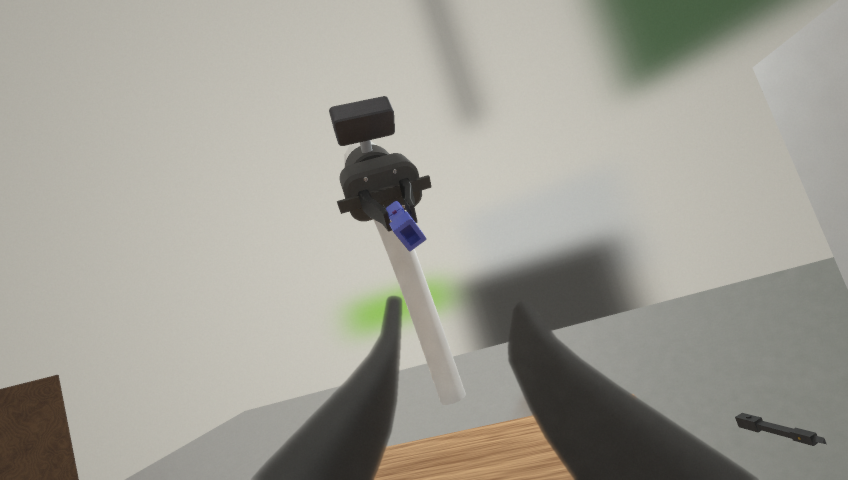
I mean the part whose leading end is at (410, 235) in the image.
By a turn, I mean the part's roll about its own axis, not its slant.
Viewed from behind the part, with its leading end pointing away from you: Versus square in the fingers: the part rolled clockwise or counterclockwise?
clockwise
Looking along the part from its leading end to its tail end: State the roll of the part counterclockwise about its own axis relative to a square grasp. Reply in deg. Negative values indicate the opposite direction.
22
